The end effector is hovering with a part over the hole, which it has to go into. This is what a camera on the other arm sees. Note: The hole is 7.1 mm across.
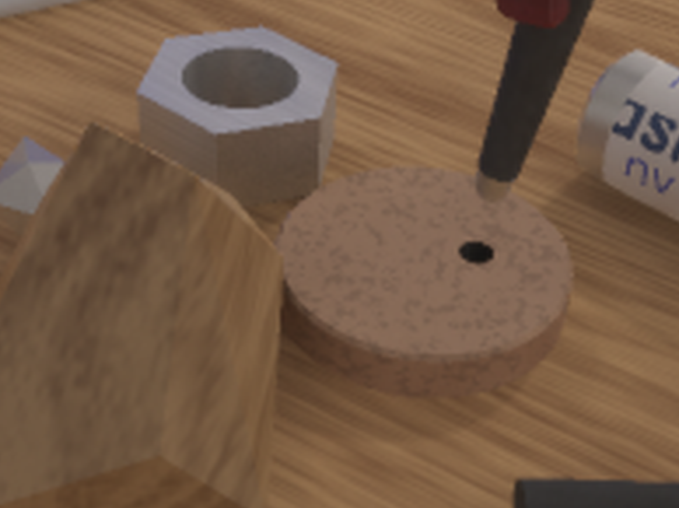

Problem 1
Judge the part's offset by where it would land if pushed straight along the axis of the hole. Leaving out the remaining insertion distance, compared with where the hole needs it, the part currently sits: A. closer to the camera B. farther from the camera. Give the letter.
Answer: A

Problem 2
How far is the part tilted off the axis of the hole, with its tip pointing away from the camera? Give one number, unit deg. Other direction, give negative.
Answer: 1

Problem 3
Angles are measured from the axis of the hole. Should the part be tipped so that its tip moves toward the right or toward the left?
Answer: Its tip should move toward the right.

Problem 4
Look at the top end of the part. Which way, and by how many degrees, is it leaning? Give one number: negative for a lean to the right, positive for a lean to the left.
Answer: -9°
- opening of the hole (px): (476,252)
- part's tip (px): (488,195)
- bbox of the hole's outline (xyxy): [458, 241, 494, 264]
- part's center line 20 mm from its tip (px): (521,100)
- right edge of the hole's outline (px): (494,255)
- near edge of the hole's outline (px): (474,263)
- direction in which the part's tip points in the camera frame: [-0.26, 0.72, 0.64]
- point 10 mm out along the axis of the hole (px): (482,212)
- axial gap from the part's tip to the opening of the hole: 28.7 mm
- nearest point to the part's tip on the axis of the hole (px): (494,132)
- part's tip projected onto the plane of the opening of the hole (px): (470,317)
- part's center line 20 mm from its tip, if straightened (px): (503,96)
